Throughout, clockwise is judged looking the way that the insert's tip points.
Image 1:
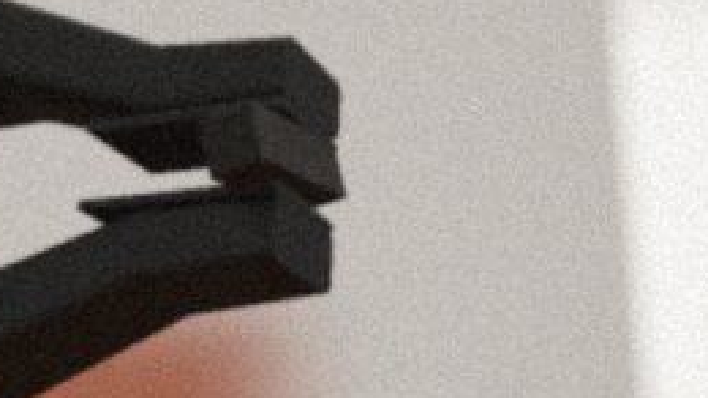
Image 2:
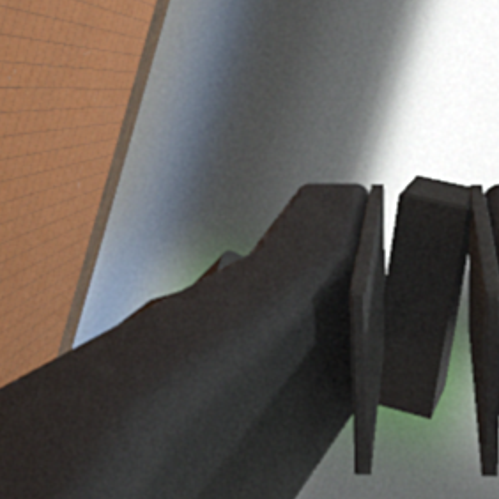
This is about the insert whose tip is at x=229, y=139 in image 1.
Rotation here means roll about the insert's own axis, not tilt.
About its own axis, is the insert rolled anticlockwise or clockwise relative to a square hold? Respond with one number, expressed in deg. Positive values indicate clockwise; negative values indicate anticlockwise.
13
